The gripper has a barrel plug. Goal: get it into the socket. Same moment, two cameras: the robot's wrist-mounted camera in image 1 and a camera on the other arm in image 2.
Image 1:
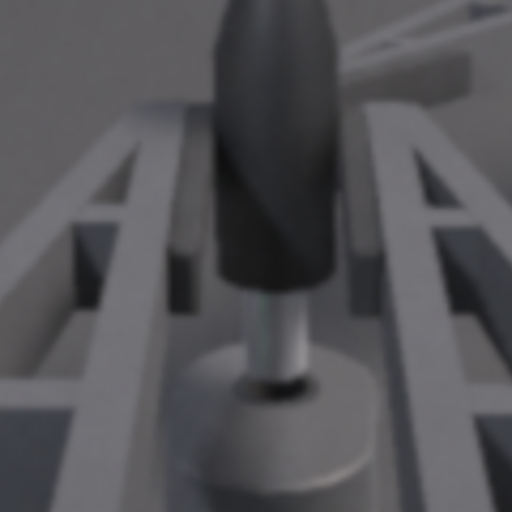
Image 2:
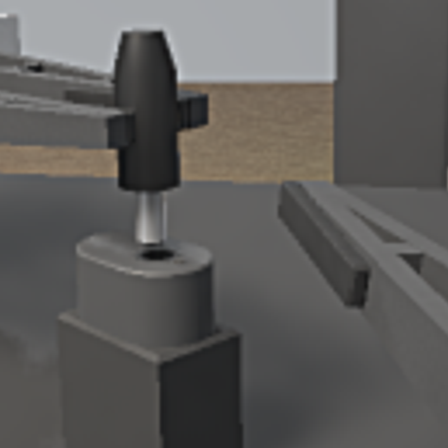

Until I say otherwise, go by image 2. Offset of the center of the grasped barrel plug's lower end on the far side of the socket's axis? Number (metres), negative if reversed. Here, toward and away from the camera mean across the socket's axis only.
+0.0010

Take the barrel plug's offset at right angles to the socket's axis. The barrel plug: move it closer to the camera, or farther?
Closer

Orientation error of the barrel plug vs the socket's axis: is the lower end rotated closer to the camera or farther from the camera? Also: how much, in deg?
closer, 1°

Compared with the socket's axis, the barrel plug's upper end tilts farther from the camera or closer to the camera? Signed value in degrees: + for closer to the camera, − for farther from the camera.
-1
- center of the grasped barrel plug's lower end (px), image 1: (275, 373)
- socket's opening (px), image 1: (276, 387)
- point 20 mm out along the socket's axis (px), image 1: (278, 190)
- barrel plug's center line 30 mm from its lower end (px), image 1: (276, 70)
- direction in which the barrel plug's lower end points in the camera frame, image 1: [0.00, 0.94, 0.35]
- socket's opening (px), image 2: (157, 255)
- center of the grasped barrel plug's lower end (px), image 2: (152, 242)
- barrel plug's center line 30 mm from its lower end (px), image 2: (144, 81)
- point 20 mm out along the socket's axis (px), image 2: (153, 148)
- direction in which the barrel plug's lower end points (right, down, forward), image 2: [0.09, 0.97, 0.22]
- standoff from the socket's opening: 0.0020 m
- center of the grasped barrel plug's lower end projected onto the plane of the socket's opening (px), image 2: (152, 253)
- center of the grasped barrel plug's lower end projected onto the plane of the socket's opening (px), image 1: (275, 393)
